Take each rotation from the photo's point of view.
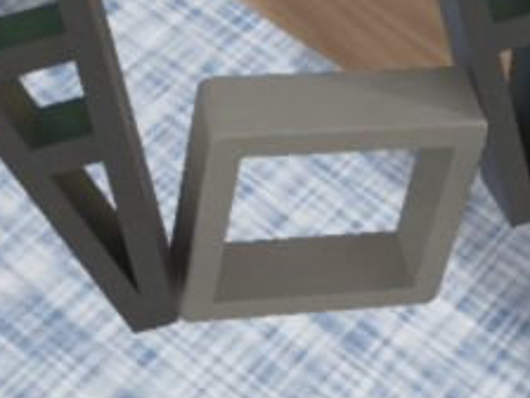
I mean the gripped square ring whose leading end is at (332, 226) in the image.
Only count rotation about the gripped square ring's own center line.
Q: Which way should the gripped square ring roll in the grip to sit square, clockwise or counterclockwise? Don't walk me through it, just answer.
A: Counterclockwise
